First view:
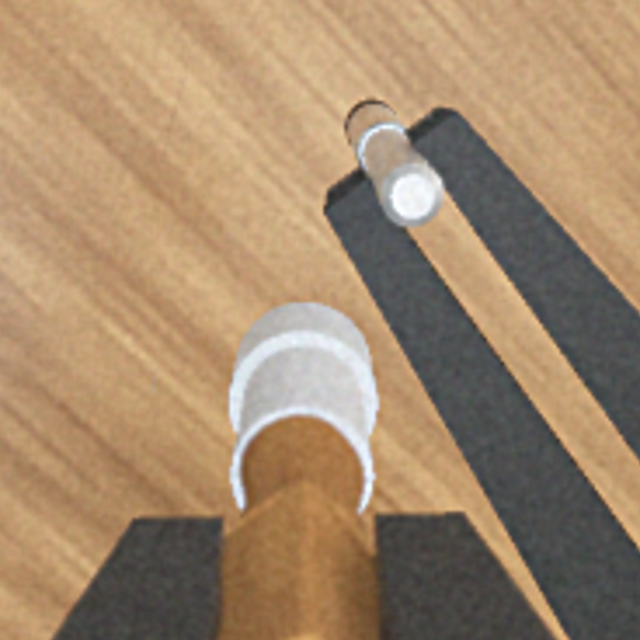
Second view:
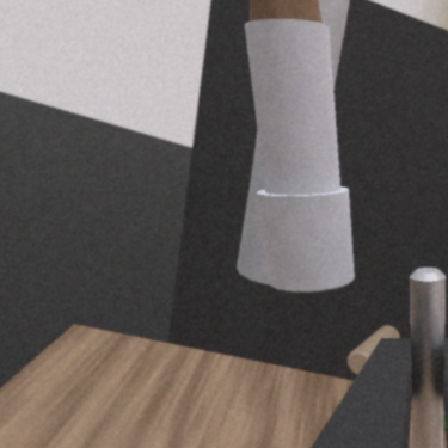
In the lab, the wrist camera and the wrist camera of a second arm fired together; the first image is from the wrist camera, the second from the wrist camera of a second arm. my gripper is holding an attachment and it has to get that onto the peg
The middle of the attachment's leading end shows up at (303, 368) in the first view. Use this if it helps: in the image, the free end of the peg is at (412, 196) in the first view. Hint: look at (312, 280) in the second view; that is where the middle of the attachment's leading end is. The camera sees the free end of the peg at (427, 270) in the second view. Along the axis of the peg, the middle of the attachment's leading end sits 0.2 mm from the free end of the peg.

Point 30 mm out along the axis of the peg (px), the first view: (435, 235)
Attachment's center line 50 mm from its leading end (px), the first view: (302, 503)
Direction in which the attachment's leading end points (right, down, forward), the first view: [0.00, -0.32, 0.95]
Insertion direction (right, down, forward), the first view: [-0.01, -0.31, 0.95]
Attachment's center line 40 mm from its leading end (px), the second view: (288, 41)
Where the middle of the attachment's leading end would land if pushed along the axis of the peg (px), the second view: (312, 281)
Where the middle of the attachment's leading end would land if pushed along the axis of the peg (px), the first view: (303, 367)

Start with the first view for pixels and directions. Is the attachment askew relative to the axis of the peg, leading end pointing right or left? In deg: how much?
0°

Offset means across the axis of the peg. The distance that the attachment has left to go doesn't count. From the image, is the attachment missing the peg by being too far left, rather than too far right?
Yes

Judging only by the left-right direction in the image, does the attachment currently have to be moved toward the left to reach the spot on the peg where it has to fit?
No

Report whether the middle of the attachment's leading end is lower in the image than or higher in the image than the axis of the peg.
Lower

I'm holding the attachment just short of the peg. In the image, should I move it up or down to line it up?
up
